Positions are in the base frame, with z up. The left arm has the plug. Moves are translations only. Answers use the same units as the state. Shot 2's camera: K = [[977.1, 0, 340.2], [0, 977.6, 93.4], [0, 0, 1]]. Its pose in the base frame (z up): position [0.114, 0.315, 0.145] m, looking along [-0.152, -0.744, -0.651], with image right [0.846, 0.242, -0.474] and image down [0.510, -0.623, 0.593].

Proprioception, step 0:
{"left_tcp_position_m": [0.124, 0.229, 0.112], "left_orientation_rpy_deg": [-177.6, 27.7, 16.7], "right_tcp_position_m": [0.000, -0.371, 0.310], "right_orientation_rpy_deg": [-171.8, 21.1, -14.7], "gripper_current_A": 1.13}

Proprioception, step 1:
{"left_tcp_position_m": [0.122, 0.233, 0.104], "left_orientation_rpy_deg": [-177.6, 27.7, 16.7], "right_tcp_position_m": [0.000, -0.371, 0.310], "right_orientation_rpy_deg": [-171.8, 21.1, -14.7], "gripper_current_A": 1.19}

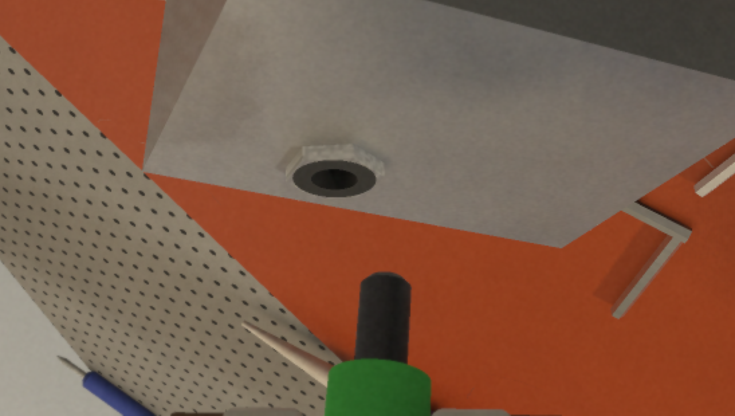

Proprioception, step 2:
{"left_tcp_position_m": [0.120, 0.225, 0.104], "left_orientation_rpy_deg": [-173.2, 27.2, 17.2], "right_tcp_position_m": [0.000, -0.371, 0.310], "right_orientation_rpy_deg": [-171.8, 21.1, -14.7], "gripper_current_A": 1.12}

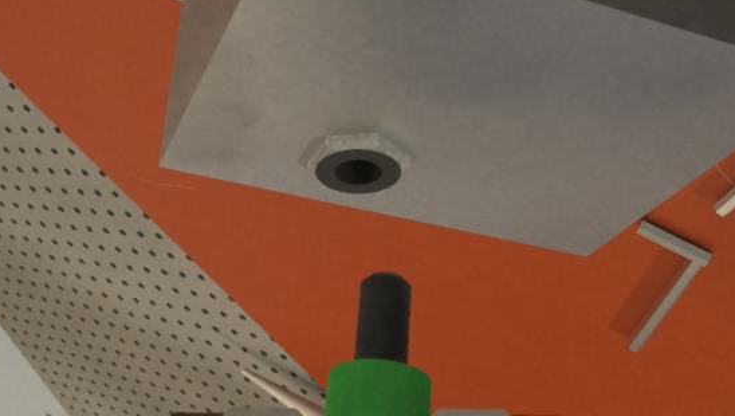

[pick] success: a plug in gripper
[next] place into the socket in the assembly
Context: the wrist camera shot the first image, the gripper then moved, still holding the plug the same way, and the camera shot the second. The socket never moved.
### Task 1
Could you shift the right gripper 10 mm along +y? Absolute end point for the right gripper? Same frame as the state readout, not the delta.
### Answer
[0.000, -0.361, 0.310]
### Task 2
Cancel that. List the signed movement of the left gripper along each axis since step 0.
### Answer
[-0.004, -0.004, -0.008]
